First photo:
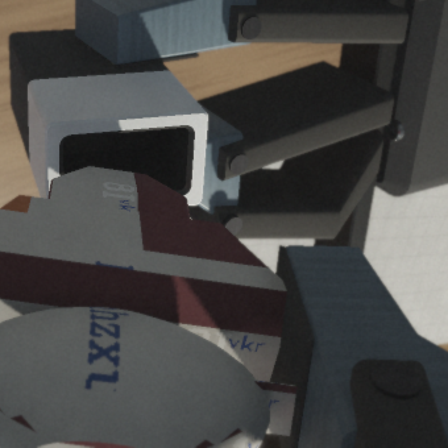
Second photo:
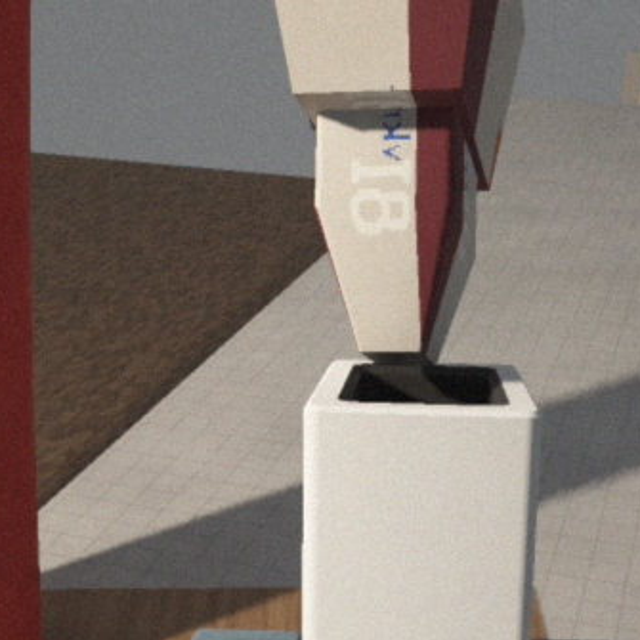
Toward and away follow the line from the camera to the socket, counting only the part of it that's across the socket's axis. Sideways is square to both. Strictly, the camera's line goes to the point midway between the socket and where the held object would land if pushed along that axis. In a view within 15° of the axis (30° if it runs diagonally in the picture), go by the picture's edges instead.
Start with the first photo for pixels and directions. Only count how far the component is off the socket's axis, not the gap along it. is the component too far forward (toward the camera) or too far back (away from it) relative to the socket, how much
too far back, 0.9 mm

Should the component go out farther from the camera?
No

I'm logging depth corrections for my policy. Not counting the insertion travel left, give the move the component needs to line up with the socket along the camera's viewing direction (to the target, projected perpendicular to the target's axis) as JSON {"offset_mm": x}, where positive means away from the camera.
{"offset_mm": -0.9}

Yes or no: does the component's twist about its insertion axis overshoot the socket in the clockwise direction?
Yes

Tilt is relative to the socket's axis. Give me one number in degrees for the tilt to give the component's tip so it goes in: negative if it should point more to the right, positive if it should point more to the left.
+13°

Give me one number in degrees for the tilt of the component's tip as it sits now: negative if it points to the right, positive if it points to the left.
-13°

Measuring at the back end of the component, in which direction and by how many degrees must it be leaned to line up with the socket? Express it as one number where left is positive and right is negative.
-13°

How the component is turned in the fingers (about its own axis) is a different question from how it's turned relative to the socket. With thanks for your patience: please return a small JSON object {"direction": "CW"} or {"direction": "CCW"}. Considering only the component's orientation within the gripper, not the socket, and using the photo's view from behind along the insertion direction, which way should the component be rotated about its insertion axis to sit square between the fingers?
{"direction": "CCW"}

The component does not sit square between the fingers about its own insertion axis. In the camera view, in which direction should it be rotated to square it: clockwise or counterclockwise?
Counterclockwise

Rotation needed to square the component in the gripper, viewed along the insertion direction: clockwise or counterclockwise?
Counterclockwise

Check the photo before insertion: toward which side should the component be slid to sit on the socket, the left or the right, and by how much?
The right, 3.2 mm

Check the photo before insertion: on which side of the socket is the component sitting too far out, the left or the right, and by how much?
The left, 3.2 mm

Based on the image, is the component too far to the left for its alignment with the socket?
Yes
